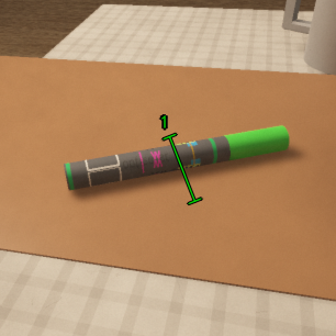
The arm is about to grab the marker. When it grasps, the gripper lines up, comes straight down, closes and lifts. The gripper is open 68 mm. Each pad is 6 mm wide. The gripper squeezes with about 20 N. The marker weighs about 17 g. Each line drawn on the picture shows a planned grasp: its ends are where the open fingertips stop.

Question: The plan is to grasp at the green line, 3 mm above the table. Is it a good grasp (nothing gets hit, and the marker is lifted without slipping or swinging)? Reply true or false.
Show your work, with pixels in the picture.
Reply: Open fingertips: (169, 136) and (194, 201)
Way in: clear.
The fingers overlap it by 13 mm from their tips.
Width at the pads: 16 mm
Once gripped, the pads press on it head-on.
Weight: about 17 g
Center of mass: (180, 156), 0 mm horizontally from the middle of where it's gripped
The pads can hold that.
Answer: true
